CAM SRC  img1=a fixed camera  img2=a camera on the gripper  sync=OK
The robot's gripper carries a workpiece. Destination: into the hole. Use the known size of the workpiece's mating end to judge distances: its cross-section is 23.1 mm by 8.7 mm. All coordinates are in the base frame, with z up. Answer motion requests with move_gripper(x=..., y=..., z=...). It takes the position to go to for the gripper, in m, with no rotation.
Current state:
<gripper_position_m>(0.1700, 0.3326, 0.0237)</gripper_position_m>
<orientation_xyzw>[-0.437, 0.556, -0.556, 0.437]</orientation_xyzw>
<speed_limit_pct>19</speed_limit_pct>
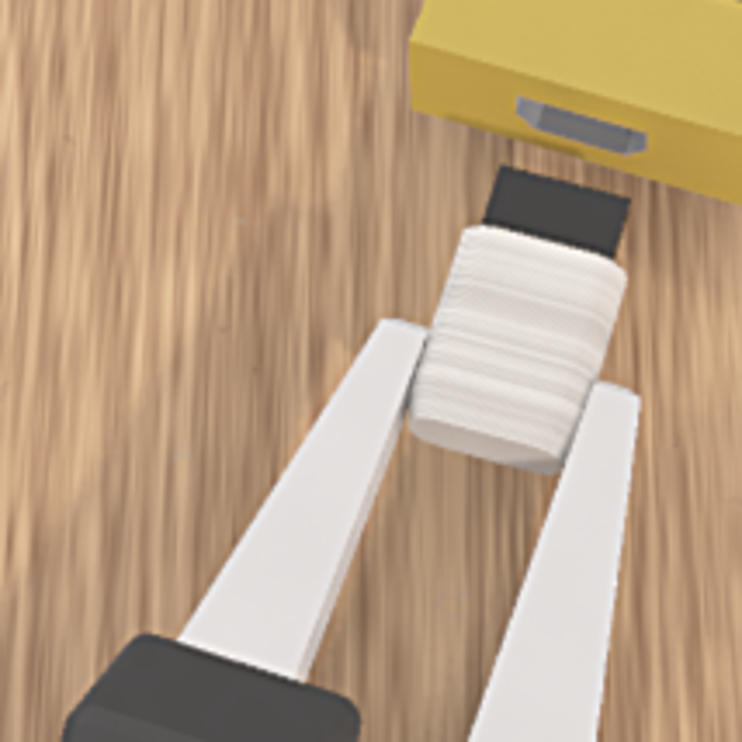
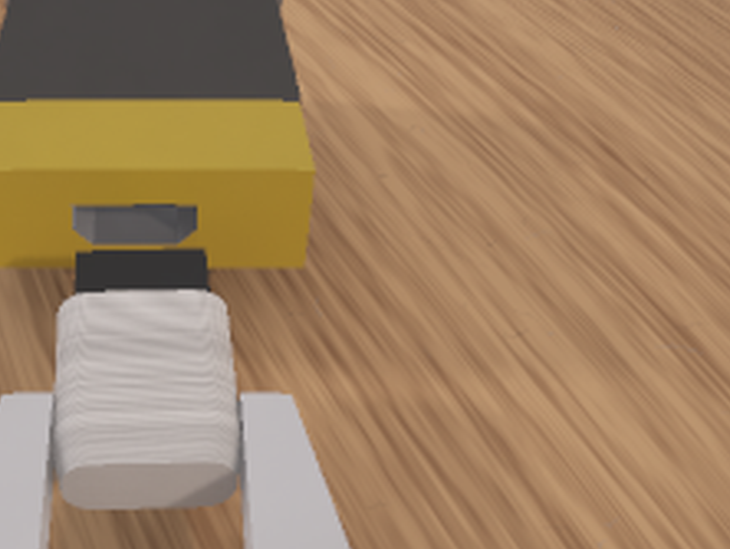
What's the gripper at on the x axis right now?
0.1700 m
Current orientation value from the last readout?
[-0.437, 0.556, -0.556, 0.437]
